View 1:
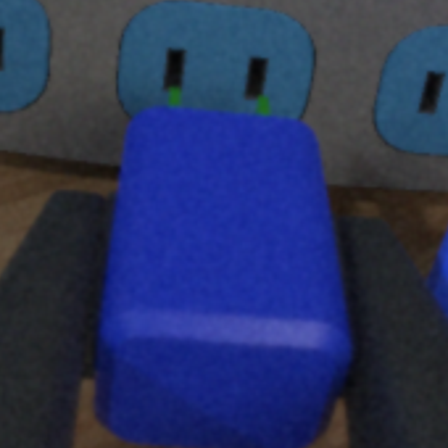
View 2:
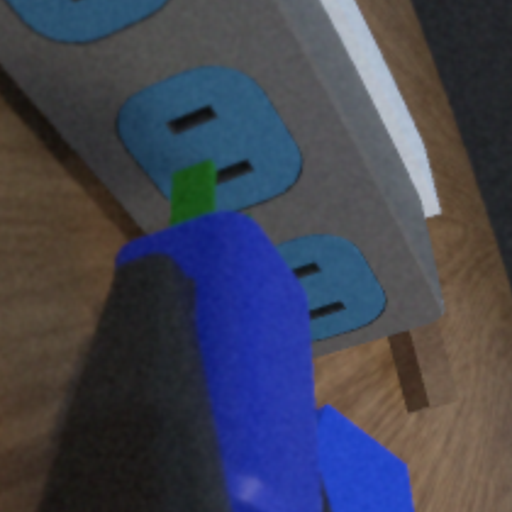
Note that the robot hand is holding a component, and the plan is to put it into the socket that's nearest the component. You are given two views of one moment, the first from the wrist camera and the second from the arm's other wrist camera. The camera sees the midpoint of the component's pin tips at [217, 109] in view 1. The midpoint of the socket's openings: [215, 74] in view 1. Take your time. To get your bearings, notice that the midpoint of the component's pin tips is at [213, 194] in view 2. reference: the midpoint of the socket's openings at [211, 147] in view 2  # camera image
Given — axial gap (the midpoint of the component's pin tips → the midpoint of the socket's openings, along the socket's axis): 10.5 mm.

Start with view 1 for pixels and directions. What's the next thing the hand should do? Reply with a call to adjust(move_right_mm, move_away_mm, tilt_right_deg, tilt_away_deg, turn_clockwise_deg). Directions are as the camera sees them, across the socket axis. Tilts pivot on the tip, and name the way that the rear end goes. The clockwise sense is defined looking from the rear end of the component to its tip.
adjust(-0.3, 0.2, 0, -1, 0)

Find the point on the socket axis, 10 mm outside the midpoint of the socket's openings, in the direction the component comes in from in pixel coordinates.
[215, 108]

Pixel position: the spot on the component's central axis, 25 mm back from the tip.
[217, 216]

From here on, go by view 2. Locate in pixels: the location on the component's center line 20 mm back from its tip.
[213, 300]

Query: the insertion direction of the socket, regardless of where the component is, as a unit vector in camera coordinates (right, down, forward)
[0.01, -0.79, 0.61]

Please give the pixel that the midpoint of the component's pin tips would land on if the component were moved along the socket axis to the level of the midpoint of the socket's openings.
[212, 147]

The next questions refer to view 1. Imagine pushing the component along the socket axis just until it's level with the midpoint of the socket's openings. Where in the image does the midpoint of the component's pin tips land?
[216, 73]
